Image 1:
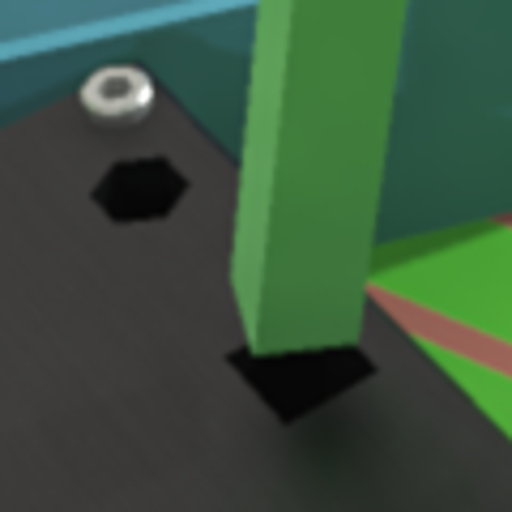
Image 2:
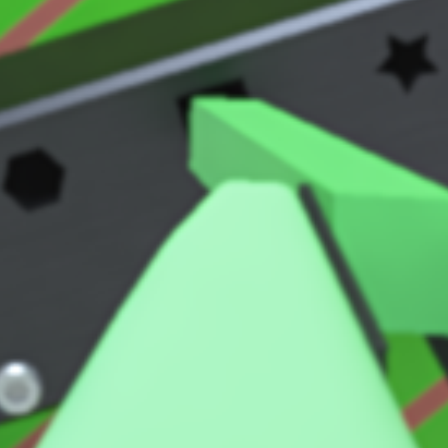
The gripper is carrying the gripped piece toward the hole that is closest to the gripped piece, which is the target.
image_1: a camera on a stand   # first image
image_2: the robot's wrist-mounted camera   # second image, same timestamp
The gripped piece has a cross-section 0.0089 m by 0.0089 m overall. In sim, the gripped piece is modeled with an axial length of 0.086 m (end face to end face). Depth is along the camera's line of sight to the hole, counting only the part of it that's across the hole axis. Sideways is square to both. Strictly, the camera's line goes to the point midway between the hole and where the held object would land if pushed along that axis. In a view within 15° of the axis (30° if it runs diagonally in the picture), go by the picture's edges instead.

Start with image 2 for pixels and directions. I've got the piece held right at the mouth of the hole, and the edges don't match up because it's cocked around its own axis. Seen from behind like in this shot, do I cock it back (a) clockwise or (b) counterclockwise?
b

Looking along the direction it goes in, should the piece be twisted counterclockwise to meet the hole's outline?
Yes.

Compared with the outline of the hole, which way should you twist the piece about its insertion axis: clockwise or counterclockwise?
Twist it counterclockwise.

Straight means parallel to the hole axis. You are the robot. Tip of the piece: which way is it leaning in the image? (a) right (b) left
b

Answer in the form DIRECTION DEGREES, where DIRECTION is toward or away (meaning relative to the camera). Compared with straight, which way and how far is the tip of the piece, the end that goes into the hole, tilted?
away 9

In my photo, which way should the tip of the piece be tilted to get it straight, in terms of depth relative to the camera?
Toward the camera
